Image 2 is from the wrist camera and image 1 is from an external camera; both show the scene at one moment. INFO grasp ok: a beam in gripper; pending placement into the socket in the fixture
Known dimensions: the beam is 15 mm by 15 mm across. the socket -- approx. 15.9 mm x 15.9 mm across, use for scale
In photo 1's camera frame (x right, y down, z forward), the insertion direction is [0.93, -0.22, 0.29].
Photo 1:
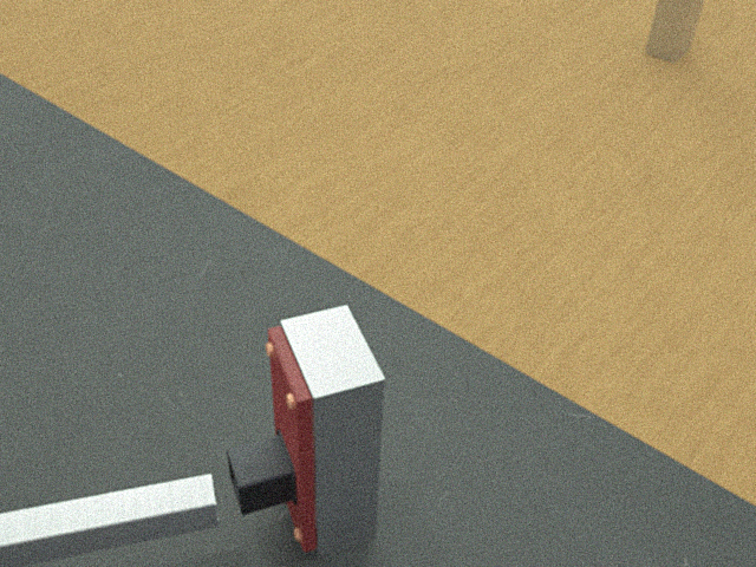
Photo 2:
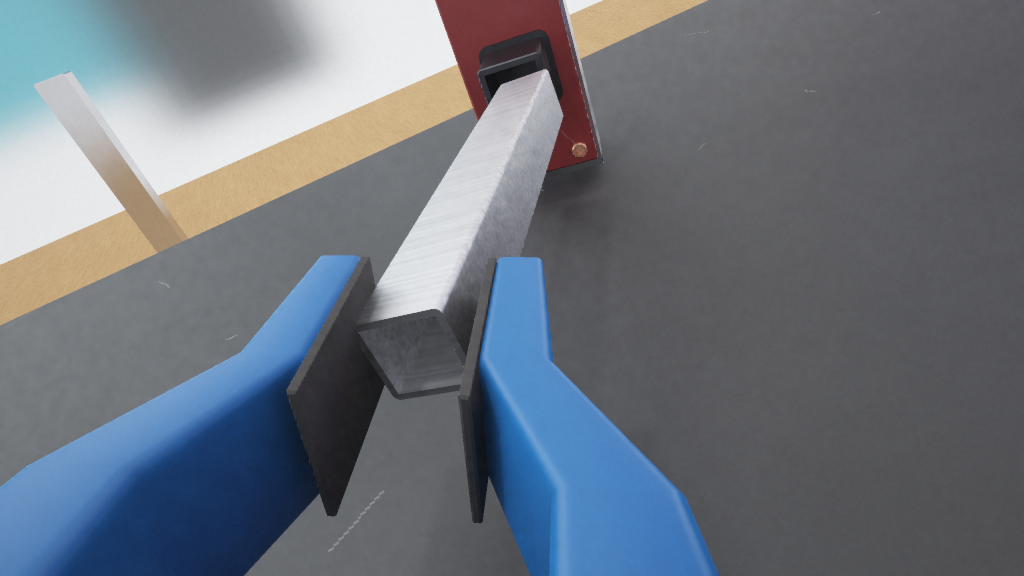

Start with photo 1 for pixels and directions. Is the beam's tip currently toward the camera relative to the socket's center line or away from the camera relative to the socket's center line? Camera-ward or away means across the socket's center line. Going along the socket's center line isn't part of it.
toward
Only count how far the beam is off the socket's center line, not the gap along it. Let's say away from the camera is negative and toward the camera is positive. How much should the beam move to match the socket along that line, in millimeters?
-2 mm
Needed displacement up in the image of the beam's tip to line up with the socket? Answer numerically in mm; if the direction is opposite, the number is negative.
4
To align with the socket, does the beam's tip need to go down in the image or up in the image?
up
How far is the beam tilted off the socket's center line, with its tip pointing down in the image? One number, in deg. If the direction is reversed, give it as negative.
5
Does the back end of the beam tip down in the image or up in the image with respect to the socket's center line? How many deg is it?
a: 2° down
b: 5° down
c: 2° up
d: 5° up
d
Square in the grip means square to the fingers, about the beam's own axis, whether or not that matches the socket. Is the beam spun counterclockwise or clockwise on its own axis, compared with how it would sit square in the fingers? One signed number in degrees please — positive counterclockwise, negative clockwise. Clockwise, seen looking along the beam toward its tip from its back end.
20
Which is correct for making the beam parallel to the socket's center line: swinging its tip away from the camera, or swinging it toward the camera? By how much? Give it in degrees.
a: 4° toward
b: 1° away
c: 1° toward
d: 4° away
d
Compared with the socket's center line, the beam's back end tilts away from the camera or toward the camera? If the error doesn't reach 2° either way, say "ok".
away
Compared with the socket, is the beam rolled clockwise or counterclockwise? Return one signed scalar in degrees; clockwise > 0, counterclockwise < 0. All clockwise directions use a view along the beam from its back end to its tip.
-4
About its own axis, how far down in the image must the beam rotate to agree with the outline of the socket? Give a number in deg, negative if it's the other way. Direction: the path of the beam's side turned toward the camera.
4
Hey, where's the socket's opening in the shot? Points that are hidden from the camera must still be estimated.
[234, 482]
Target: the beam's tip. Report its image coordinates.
[214, 500]
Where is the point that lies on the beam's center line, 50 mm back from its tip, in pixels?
[80, 526]
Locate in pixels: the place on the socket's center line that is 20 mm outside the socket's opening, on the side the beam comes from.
[183, 497]
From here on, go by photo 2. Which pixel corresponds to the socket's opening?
[517, 93]
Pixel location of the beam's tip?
[531, 101]
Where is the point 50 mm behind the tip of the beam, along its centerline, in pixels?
[498, 176]
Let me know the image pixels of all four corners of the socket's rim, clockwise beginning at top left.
[484, 75], [534, 59], [549, 111], [500, 125]
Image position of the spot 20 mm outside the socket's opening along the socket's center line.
[512, 115]
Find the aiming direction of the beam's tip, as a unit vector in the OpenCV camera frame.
[0.18, -0.58, 0.79]
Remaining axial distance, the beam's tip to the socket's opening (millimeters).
9 mm
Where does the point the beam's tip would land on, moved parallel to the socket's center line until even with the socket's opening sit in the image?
[533, 92]
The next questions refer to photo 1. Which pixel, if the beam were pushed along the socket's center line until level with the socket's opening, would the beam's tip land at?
[237, 493]
